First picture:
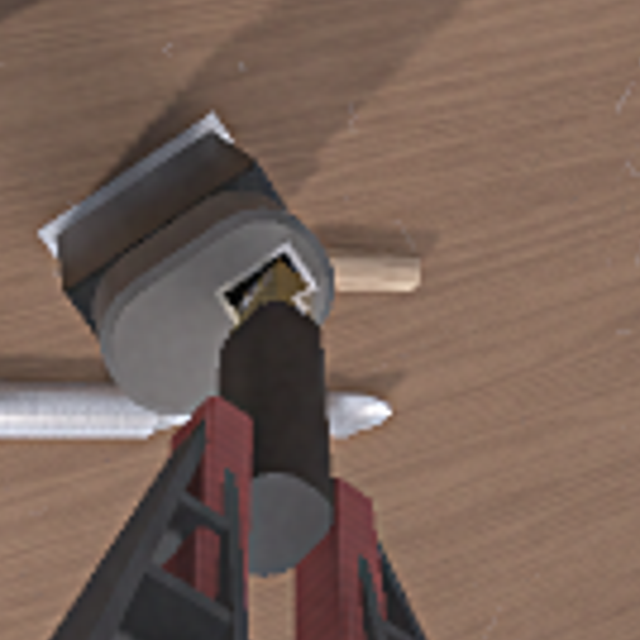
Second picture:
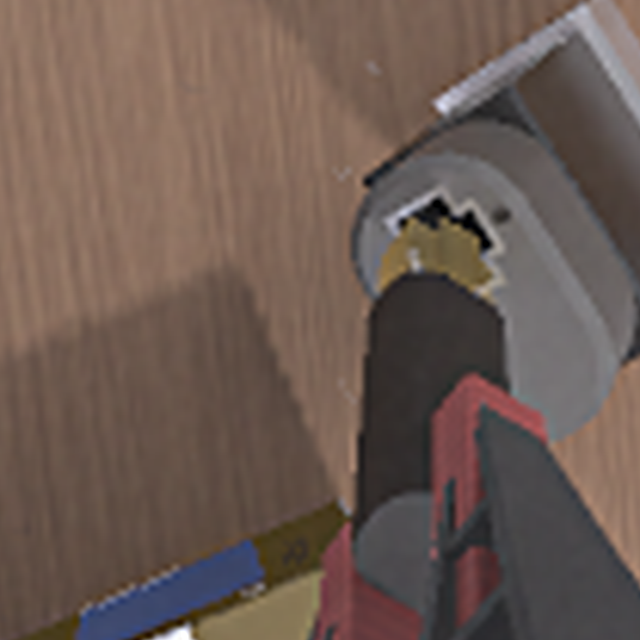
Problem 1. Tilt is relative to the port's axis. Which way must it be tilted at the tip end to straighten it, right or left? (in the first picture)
left

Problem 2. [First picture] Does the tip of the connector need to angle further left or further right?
Further left

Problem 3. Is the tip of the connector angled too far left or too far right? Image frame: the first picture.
Too far right

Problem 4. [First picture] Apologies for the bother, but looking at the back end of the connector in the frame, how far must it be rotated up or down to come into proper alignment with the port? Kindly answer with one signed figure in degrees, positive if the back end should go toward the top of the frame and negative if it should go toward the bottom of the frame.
+14°

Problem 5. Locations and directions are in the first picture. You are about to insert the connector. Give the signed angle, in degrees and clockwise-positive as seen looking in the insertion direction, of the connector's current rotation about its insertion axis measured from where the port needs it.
-20°

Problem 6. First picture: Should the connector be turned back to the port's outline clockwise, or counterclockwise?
clockwise

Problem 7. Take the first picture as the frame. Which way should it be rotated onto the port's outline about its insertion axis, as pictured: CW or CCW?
CW
